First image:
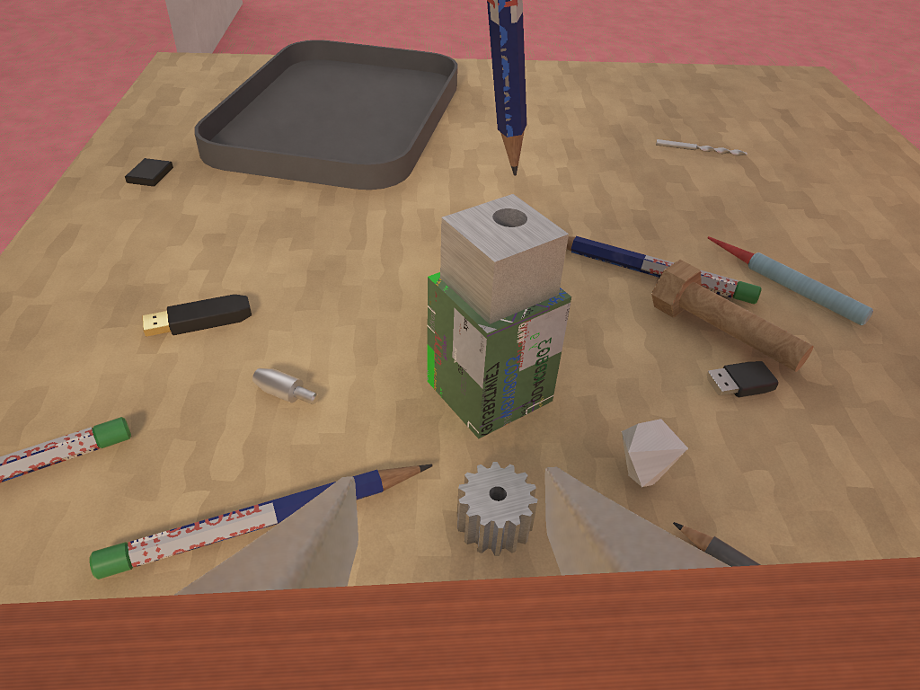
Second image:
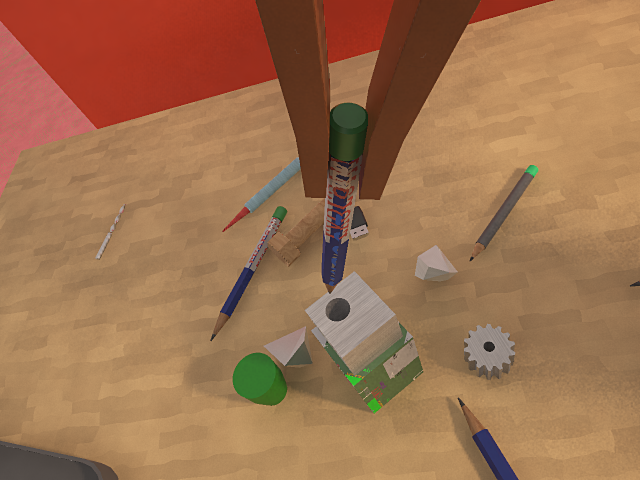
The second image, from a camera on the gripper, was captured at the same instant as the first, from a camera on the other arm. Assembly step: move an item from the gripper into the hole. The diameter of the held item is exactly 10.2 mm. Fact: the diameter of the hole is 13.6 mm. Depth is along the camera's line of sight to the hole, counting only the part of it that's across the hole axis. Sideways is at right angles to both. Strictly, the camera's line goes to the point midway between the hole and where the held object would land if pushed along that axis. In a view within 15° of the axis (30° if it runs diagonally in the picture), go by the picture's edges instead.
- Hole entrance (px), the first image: (509, 217)
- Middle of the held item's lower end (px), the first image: (515, 174)
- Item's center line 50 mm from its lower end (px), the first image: (508, 57)
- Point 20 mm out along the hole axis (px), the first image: (514, 170)
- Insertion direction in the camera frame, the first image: [-0.04, 0.74, 0.67]
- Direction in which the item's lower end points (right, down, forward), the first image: [0.11, 0.51, 0.85]
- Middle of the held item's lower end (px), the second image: (329, 292)
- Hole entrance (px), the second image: (337, 309)
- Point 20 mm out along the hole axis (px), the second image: (327, 292)
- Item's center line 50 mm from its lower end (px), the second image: (334, 250)
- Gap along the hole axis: 18.8 mm
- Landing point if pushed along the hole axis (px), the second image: (338, 308)
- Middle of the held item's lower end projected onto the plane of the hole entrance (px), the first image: (510, 218)

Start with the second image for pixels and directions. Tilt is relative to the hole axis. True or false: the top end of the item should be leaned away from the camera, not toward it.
True

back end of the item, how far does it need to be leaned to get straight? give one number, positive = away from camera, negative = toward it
+15°

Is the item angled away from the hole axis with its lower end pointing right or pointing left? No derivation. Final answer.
Left

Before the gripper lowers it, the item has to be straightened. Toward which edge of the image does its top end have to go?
Left
